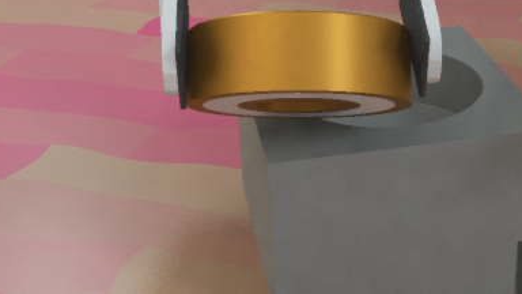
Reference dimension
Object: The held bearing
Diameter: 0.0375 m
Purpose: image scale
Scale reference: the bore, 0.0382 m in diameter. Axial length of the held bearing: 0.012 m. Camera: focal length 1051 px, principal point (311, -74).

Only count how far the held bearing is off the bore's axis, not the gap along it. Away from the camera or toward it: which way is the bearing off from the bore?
toward
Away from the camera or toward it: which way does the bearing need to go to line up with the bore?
away
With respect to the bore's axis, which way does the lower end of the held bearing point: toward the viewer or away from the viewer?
Toward
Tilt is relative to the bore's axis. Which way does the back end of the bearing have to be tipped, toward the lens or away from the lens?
Toward the lens
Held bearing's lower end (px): (299, 105)
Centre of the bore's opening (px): (384, 84)
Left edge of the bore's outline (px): (287, 87)
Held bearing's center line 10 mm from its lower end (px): (299, 46)
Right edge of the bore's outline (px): (482, 80)
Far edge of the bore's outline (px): (379, 47)
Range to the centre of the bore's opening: 20.9 cm
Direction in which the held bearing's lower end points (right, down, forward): [0.00, 0.96, -0.29]
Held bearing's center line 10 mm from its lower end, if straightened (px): (296, 49)
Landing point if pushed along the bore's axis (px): (301, 160)
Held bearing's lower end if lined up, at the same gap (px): (383, 36)
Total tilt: 31.8°
